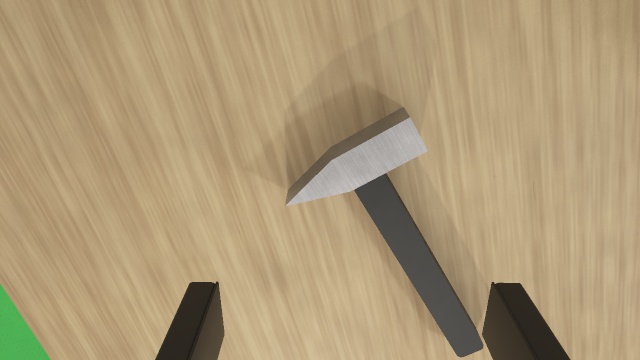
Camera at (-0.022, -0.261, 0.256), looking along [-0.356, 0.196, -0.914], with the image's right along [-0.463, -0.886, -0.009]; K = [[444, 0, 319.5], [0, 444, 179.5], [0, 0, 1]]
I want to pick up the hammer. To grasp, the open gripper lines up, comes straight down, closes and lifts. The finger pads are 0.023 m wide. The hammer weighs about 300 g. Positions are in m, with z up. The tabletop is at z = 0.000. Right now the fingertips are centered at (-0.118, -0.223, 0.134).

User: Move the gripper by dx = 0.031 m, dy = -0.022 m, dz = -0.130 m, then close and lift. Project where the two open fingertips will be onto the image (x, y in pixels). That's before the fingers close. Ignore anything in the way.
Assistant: (272, 106) and (430, 105)

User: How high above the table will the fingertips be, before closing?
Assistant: 0.005 m

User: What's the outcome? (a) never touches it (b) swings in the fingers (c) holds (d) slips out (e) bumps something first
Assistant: d

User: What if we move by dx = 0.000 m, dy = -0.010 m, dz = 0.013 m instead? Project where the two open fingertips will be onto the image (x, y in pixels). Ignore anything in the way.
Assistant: (239, 324) and (529, 325)

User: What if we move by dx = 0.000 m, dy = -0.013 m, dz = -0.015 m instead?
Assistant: (260, 267) and (506, 268)
